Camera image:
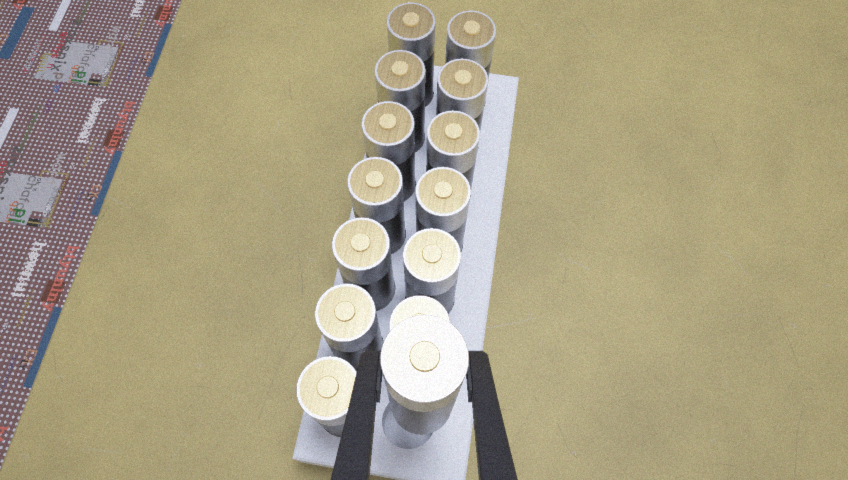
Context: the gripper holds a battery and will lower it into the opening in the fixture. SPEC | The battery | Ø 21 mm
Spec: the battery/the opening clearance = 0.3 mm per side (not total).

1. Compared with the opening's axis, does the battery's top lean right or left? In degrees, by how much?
0 deg
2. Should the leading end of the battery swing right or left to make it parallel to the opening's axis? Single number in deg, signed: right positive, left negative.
0
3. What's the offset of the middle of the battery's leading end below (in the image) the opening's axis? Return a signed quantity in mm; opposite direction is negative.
-1
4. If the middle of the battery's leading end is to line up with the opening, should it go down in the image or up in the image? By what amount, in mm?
1 mm down
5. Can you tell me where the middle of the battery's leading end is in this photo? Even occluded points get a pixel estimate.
(421, 402)
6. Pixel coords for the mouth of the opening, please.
(408, 420)
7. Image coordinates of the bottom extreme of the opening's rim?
(408, 449)
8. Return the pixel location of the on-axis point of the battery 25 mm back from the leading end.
(422, 389)
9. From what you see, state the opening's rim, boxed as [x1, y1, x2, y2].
[382, 393, 435, 448]
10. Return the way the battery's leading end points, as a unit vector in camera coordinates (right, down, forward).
[-0.01, 0.40, 0.92]
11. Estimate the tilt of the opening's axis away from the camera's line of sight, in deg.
7
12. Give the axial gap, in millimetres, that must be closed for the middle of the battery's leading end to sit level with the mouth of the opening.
Unclear when looking along the axis: probably 25 to 52 mm. A look from the side would help.
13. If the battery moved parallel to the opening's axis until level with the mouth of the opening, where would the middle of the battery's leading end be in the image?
(421, 419)
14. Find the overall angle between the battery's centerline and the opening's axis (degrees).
0
